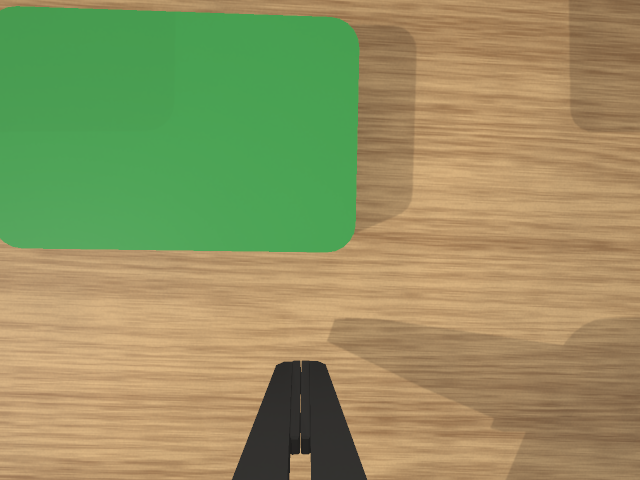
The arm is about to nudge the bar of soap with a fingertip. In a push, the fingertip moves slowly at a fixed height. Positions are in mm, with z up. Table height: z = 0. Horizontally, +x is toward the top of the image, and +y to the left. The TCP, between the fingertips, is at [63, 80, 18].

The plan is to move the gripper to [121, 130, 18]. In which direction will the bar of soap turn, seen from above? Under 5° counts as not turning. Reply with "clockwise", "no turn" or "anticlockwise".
clockwise

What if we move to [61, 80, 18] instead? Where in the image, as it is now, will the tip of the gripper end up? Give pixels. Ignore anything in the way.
[301, 374]

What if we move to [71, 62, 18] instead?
[365, 338]

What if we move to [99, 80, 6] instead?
[301, 236]

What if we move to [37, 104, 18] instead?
[215, 462]
